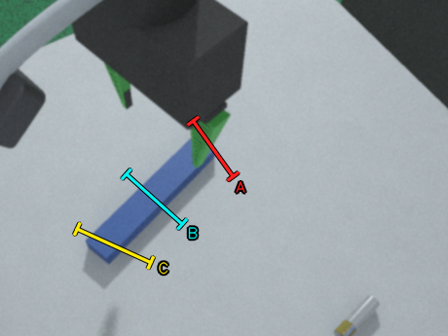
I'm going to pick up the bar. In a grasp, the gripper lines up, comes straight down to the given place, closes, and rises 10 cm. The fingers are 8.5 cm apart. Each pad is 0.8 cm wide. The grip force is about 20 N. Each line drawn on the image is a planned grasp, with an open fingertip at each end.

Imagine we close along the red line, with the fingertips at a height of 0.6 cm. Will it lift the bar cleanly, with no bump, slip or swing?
No
